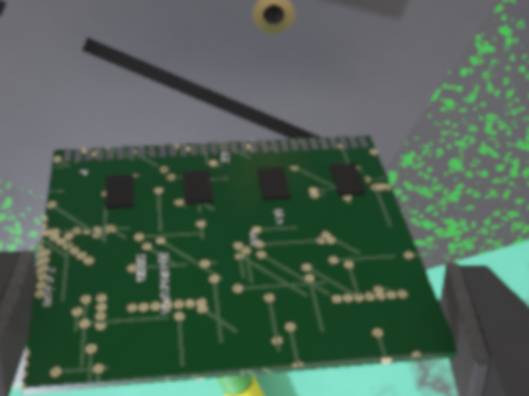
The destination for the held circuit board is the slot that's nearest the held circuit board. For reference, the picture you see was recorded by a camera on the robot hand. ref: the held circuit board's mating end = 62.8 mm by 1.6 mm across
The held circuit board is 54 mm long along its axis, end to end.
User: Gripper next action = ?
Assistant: Tilt the held circuit board's rear end 7.4 degrees left and 5.3 degrees towards the camera, pivoting on its leading end. Roll it 24.2 degrees clockwise, as seen from its rear end. Shift the held circuit board 0.1 cm right and 0.1 cm towards the camera. Then slide it straight in.

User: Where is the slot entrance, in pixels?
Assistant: (225, 103)

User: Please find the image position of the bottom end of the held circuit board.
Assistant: (215, 144)

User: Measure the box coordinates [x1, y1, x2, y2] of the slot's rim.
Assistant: [81, 36, 360, 165]

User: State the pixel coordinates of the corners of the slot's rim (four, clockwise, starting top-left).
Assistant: (87, 36), (360, 153), (353, 165), (81, 50)

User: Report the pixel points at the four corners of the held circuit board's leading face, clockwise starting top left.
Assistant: (59, 148), (364, 134), (364, 141), (60, 155)

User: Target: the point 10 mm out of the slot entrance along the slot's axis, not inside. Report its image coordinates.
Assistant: (224, 127)

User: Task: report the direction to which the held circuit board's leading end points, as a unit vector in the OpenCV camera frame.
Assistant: [-0.13, -0.51, 0.85]

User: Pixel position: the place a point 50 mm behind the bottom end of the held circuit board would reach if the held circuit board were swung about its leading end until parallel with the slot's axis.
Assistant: (202, 329)

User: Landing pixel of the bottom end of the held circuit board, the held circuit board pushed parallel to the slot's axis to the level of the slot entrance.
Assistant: (218, 107)
